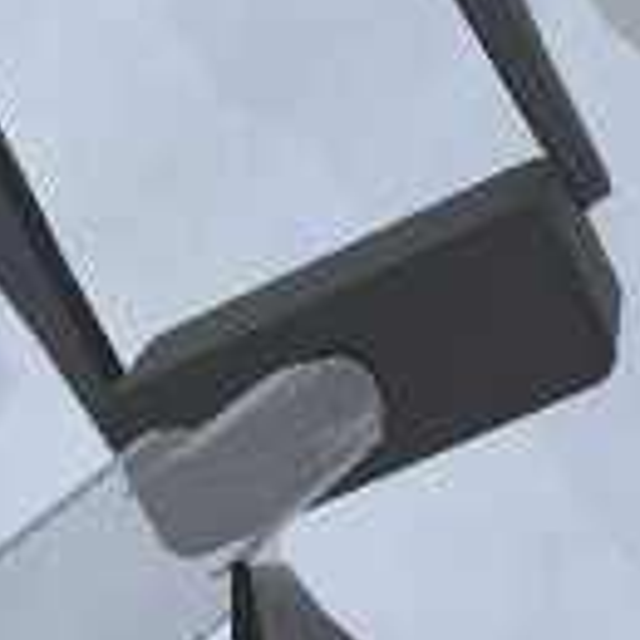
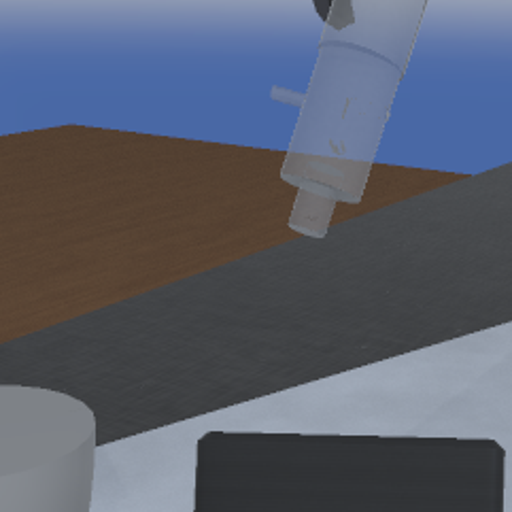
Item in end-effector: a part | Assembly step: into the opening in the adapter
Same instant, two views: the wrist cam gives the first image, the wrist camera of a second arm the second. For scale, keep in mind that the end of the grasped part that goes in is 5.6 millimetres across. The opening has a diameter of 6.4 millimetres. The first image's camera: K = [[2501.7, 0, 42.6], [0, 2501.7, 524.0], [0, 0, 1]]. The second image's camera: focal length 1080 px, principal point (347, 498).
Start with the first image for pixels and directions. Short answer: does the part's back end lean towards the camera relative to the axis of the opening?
No
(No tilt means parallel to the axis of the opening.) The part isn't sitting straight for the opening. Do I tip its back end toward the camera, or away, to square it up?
Toward
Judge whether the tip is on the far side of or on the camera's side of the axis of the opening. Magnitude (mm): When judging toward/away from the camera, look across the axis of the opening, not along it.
9 mm to the camera's side
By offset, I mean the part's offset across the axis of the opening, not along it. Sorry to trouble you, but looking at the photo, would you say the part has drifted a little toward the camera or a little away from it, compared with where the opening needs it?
toward
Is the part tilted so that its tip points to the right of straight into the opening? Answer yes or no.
yes
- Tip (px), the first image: (345, 391)
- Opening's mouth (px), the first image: (342, 380)
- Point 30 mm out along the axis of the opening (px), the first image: (292, 493)
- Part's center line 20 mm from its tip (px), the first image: (229, 488)
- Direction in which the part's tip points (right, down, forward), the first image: [0.50, -0.38, 0.78]
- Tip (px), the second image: (305, 231)
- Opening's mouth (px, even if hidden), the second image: (351, 439)
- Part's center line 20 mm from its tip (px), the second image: (348, 100)
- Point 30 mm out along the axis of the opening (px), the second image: (359, 242)
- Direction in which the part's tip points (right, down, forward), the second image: [-0.31, 0.95, 0.04]
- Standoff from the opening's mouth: 30 mm
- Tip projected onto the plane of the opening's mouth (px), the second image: (297, 433)
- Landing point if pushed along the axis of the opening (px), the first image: (388, 289)
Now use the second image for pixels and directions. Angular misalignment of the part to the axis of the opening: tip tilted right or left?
Left
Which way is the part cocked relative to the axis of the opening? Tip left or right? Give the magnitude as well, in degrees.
16° left
